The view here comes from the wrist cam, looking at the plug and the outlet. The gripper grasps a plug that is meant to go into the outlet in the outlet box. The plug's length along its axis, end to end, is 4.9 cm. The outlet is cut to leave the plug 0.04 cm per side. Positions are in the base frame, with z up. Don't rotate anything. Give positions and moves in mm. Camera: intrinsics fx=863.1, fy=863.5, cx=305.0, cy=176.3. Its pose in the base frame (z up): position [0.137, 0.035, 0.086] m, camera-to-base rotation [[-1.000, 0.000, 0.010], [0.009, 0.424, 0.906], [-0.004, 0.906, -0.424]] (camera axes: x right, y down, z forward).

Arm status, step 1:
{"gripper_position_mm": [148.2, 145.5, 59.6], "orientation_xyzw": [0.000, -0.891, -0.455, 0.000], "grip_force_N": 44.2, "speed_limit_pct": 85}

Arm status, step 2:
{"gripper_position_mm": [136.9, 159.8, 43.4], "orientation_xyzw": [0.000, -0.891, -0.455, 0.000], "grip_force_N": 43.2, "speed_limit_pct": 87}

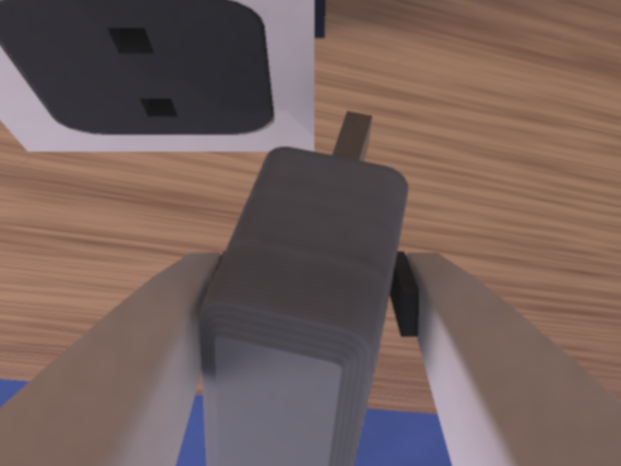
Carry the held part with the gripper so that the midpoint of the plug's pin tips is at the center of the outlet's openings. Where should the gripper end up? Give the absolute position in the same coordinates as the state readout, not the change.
[167.5, 138.0, 37.3]
